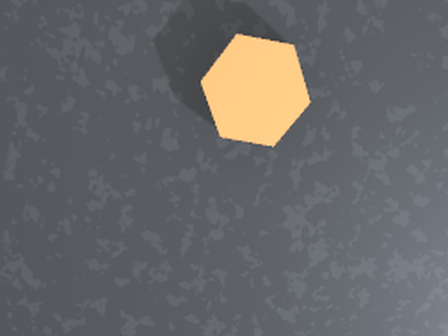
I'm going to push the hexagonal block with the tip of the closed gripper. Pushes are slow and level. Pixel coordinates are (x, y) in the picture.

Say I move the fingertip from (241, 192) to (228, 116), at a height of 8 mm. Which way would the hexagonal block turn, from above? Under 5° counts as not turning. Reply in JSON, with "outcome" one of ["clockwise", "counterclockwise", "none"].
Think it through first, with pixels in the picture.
In the picture, it goes mostly up.
The center of mass is at (254, 90).
The push's line passes left of the center of mass.
Pushing up, left of the center of mass, turns it clockwise.
Answer: {"outcome": "clockwise"}
